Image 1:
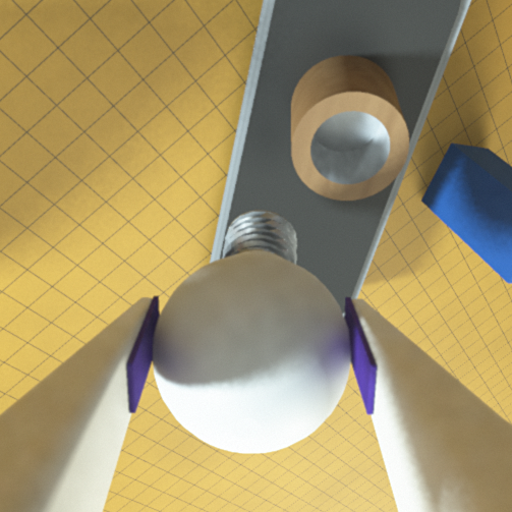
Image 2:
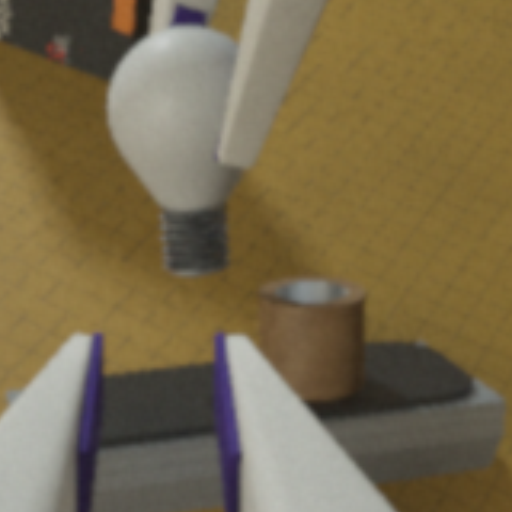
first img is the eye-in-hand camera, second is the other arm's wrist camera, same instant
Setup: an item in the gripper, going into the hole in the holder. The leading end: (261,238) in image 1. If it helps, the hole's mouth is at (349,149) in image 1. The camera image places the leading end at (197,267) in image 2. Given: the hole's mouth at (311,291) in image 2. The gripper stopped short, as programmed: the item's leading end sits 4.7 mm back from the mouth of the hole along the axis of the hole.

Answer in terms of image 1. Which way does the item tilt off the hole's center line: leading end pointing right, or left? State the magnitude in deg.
Right, 1°
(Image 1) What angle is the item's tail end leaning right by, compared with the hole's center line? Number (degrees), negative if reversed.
-1
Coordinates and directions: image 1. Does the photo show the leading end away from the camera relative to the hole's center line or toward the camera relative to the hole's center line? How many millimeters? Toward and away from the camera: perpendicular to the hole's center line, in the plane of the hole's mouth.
Away, 19.3 mm
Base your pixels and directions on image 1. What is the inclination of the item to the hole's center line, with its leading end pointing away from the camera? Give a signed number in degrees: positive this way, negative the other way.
-2
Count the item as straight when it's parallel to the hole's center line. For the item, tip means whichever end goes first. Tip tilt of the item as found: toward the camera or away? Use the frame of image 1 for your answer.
As found, the tip is tilted 2° toward the camera.
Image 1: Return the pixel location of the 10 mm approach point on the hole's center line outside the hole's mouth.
(353,169)
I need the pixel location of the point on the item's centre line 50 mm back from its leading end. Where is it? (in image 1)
(248,394)
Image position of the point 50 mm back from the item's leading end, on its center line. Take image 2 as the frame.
(185,62)
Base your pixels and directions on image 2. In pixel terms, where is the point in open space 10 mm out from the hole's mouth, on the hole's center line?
(311,251)
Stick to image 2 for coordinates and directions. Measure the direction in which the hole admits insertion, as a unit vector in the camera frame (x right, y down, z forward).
[0.04, 0.94, 0.33]
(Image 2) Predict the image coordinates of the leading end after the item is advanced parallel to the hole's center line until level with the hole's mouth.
(198,285)
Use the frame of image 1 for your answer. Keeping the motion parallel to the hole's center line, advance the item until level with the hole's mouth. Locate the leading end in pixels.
(261,228)
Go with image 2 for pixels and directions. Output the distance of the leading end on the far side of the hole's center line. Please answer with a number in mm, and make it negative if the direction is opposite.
+6.6
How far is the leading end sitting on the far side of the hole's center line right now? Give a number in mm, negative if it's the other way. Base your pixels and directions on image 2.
+6.6
